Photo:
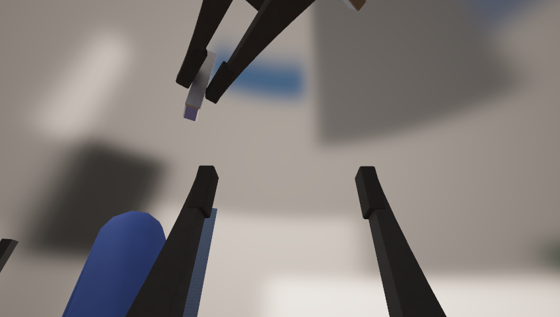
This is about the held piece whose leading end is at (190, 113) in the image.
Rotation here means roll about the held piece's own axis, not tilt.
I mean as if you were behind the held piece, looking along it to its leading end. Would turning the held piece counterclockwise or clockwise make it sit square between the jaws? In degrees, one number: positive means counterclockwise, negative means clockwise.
15.1
